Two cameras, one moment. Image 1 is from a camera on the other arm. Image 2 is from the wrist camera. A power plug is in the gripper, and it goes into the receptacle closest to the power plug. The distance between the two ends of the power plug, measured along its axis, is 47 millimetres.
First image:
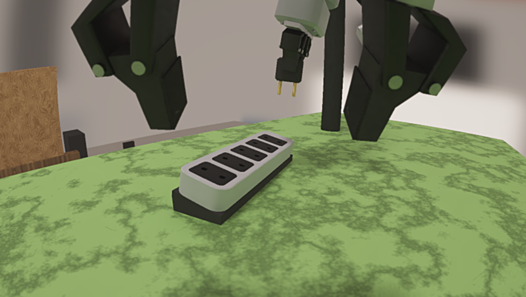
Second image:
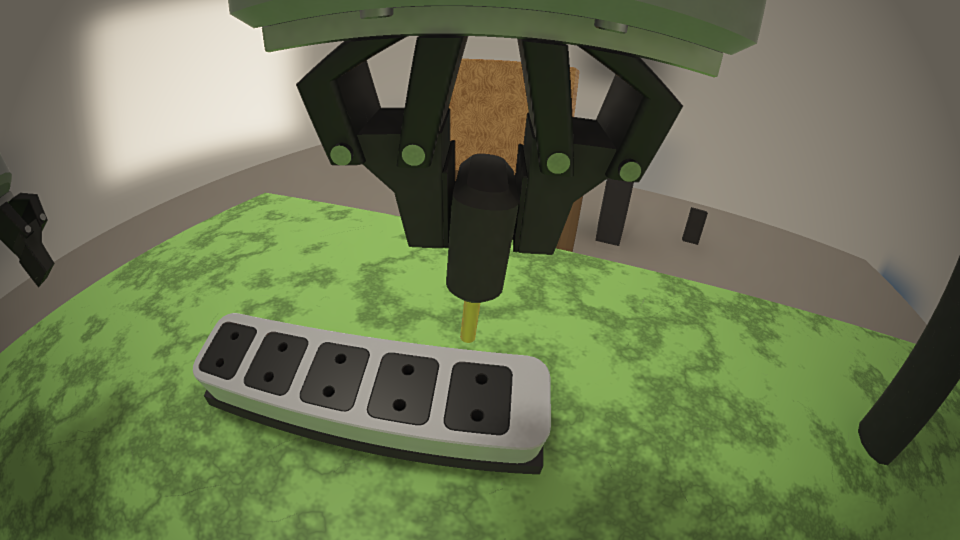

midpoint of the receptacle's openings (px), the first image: x=272, y=139
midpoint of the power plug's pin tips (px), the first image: x=286, y=95
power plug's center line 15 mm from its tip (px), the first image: x=287, y=83
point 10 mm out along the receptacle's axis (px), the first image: x=274, y=132
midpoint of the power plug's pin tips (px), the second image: x=469, y=316
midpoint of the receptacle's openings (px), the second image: x=479, y=396
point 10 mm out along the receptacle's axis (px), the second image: x=480, y=386
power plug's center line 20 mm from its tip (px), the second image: x=475, y=263
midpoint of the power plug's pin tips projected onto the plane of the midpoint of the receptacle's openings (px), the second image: x=466, y=403
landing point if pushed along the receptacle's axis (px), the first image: x=274, y=141
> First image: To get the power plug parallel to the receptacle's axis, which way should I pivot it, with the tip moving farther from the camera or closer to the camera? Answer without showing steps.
farther
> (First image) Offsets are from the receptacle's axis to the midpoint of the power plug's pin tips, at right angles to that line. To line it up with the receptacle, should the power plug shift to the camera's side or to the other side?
the other side
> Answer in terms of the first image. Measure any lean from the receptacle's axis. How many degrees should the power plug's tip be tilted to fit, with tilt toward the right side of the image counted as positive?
-8°
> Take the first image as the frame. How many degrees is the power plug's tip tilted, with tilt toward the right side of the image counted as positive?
8°
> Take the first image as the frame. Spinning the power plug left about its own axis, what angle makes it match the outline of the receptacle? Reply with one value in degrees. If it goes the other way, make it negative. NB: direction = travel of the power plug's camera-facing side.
+3
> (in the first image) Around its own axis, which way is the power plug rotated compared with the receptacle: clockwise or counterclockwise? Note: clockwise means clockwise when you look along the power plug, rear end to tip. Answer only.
counterclockwise
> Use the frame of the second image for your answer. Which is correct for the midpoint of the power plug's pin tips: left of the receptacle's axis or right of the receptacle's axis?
left
